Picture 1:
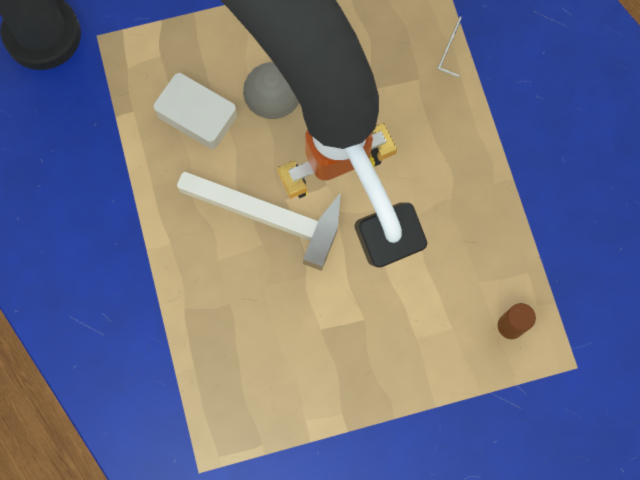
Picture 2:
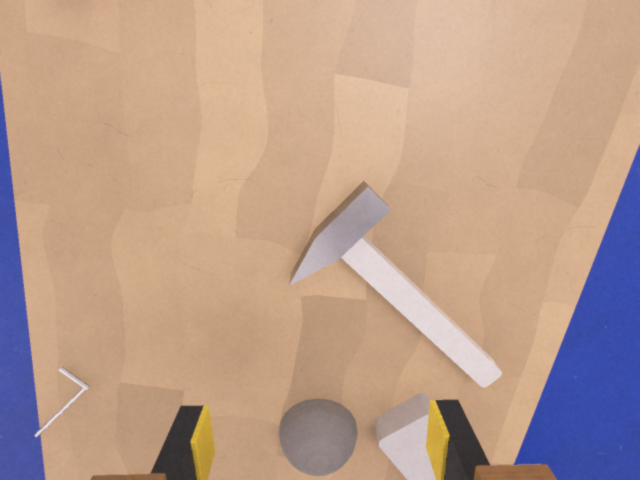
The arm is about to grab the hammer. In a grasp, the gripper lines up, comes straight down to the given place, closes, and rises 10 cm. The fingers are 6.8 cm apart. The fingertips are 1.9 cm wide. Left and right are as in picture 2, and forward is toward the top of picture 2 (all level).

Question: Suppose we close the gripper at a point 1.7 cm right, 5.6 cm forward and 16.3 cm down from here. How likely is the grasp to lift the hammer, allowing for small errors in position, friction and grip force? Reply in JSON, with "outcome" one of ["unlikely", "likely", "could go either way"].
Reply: {"outcome": "unlikely"}
